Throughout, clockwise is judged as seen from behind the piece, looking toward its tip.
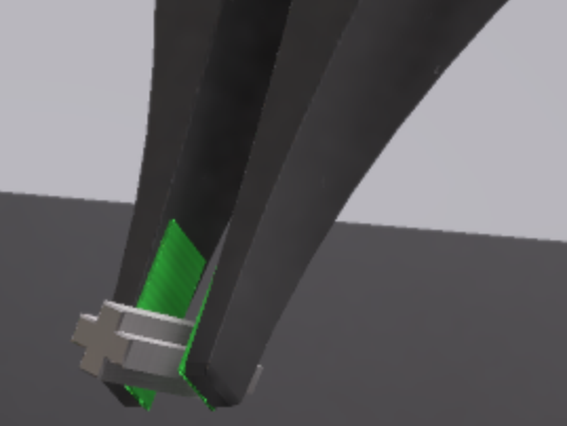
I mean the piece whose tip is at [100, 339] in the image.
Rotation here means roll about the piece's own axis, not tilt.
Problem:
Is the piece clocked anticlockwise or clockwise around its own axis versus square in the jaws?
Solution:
Anticlockwise
